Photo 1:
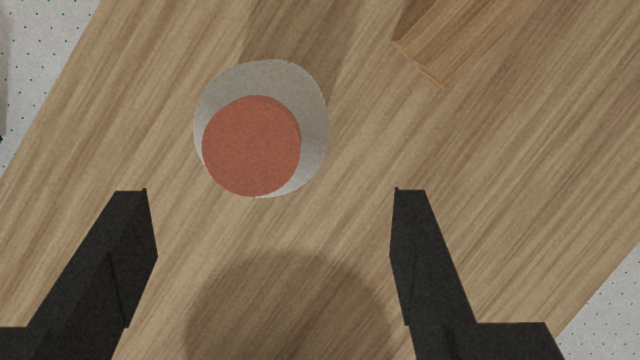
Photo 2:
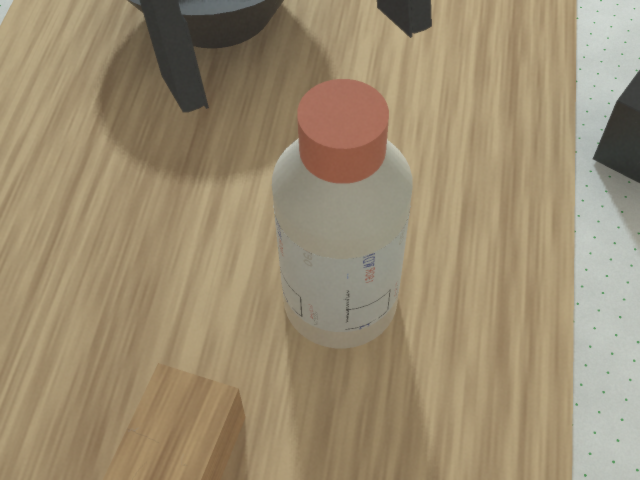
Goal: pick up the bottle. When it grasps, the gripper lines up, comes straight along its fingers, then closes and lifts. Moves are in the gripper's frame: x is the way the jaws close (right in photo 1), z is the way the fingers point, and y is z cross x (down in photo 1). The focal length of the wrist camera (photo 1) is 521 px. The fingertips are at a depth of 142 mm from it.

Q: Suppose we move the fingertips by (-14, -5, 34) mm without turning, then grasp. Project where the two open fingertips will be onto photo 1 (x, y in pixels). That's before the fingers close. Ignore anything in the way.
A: (135, 153) and (336, 153)

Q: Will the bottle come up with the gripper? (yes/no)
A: yes

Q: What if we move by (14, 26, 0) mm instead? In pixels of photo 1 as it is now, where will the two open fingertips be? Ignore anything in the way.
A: (212, 298) and (431, 296)

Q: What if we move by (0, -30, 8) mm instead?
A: (143, 108) and (395, 108)

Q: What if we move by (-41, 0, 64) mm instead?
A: (88, 130) and (260, 130)

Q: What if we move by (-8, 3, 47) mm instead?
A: (165, 158) and (348, 157)

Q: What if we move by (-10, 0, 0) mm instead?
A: (117, 223) and (356, 222)

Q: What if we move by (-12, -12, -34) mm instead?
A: (38, 265) and (359, 263)

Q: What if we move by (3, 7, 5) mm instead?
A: (172, 232) and (399, 231)
